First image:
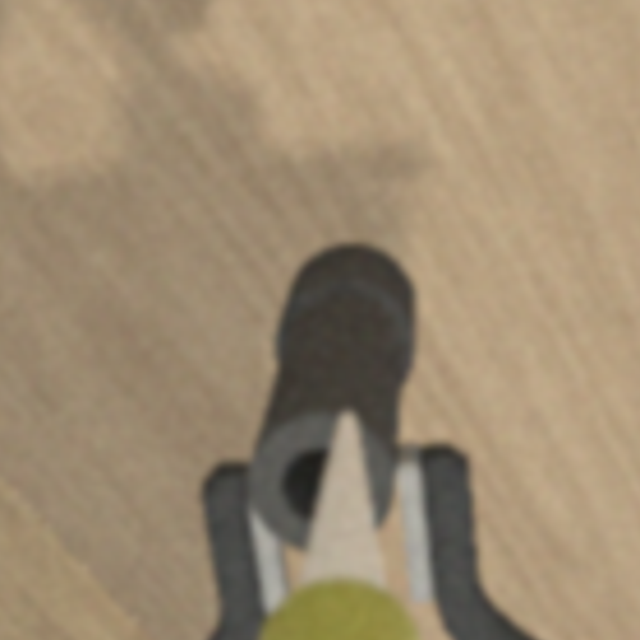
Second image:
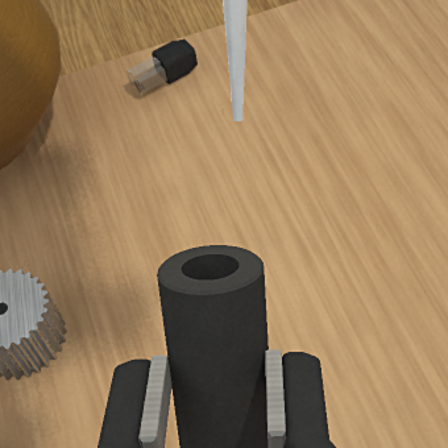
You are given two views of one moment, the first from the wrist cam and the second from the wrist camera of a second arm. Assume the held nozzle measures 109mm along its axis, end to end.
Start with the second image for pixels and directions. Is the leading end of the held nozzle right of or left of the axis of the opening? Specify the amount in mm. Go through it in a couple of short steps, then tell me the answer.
Tip at (238, 120), opening at (210, 266)
Gap along the axis ≈ 17.4 mm
Pushed straight in, it lands at (245, 229)
Its miss has a component of 37.8 px right
Scale that way ≈ 6.63 px/mm
Offset = 37.8 / 6.63 = 5.7 mm
Answer: right, 5.7 mm

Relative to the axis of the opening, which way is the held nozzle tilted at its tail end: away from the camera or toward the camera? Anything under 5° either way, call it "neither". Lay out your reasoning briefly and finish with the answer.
If it were straight, the held nozzle would be seen about 74° from end-on
It's seen about 75° from end-on
Its tail end leans 75 - 74 = 1° away from the camera, so its tip points toward the camera
Answer: neither

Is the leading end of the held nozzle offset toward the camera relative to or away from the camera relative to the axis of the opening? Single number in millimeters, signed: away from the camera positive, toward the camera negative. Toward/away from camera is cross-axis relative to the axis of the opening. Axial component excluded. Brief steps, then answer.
The second image: tip at (238, 120), opening at (210, 266)
The first image: tip at (347, 420), opening at (321, 486)
Let g be the gap along the axis, d the offset away from the second image's camera, and s the offset to the right in the second image
s ≈ 5.7 mm
In the second image it looks 21.0 mm out along the axis: 0.9 g + 0.44 d - 0.01 s = 21.0
In the first image it looks -6.2 mm out along the axis: 0.37 g - 0.88 d - 0.31 s = -6.2
Solving: g = 17.4 mm, d = 12.3 mm
Answer: 12.3

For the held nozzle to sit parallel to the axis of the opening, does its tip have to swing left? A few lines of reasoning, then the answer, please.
Tip at (238, 120)
10 mm back along its center line: (236, 49)
If it were straight, that would be at (233, 49)
The difference has a component of 2.9 px right
At about 7.12 px/mm, that's 2.9 / 7.12 = 0.4 mm
Its tail end leans asin(0.4 / 10) = 2° that way, so its tip points left
Answer: no
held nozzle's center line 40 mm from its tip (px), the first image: (341, 601)
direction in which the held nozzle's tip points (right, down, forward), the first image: [-0.02, -0.43, 0.90]
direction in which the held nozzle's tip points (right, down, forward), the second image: [0.02, 0.87, 0.48]
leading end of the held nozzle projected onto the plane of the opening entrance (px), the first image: (355, 363)

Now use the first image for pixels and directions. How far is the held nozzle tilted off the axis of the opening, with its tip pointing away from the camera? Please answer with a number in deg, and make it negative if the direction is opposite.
1

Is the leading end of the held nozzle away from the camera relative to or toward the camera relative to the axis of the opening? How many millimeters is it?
toward, 13.5 mm

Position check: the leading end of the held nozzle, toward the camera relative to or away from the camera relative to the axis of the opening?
toward
